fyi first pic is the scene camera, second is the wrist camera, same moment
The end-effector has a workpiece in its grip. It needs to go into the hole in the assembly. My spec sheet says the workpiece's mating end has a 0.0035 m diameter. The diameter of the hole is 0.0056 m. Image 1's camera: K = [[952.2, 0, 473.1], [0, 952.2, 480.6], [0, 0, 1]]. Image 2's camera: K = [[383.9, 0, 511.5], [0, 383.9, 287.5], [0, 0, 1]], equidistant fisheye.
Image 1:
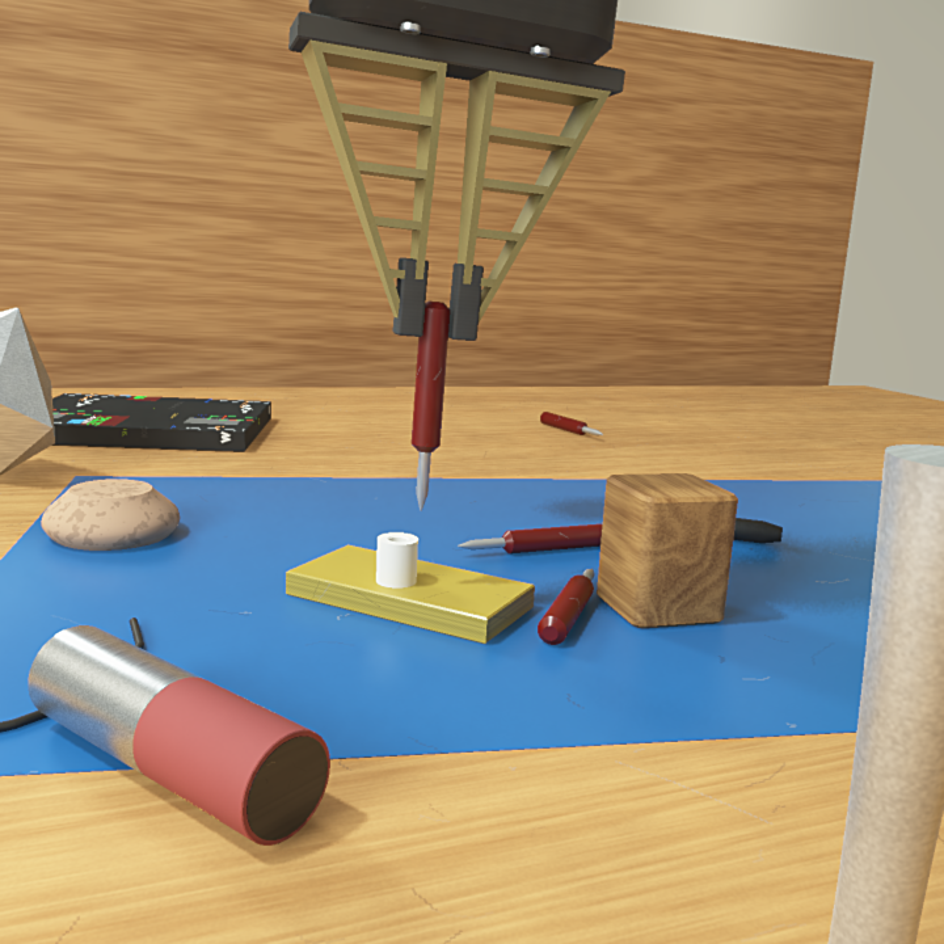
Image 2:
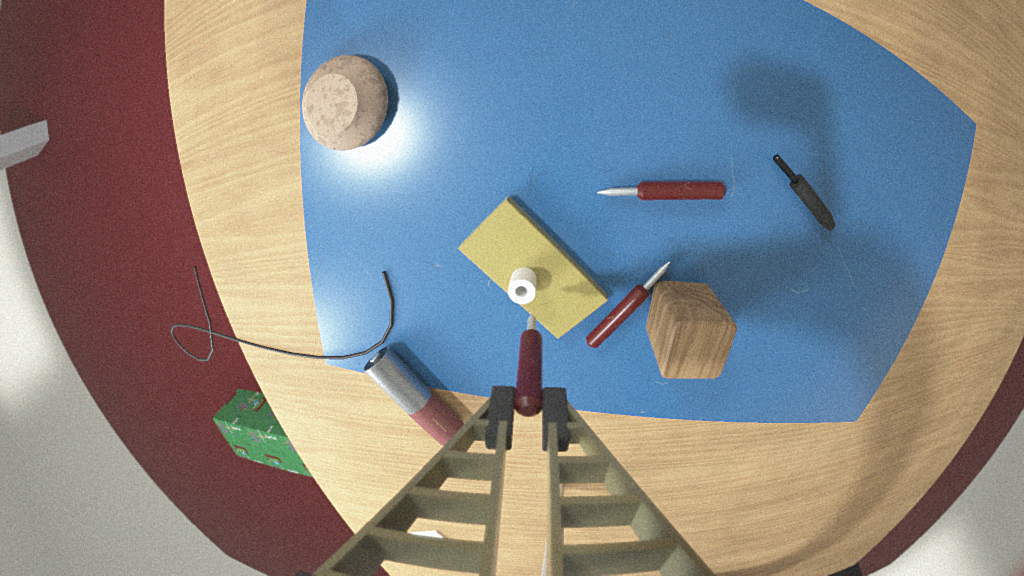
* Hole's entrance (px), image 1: [397, 538]
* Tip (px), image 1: [420, 510]
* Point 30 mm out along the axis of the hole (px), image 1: [401, 439]
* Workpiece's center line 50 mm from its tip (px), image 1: [433, 337]
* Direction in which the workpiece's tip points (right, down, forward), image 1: [-0.08, 0.98, 0.18]
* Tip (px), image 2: [532, 314]
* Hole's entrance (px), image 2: [521, 292]
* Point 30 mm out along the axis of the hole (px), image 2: [514, 329]
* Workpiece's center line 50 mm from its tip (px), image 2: [529, 389]
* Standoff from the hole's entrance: 10 mm
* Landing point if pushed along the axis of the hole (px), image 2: [533, 302]
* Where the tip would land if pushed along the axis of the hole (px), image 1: [419, 543]
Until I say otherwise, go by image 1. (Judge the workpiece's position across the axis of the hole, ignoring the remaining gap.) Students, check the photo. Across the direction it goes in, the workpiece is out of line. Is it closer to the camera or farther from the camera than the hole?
Closer
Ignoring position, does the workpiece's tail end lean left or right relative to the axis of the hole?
Right
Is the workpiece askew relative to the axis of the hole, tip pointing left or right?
Left
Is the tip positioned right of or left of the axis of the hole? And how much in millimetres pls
Right, 6 mm
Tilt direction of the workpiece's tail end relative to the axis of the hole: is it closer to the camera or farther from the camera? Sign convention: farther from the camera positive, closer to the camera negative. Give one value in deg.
3
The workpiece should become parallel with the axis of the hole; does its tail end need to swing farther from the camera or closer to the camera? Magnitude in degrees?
Closer, 3°
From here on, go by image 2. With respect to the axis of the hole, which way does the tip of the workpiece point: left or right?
Left
